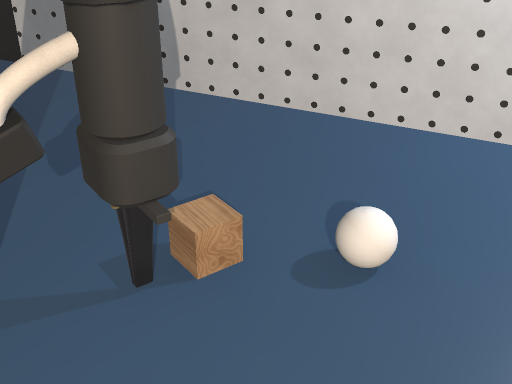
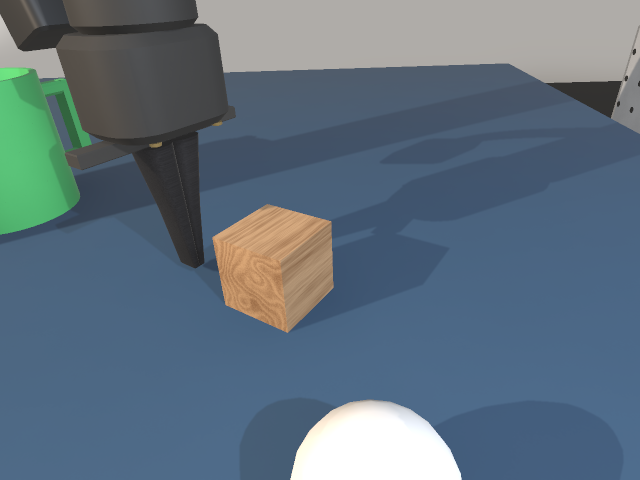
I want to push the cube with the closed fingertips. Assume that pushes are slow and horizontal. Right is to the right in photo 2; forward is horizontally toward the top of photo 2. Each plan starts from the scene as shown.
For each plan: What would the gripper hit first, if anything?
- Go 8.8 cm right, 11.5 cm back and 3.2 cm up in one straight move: The cube
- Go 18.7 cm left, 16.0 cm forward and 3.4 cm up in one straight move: The mug
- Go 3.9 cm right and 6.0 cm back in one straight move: The cube
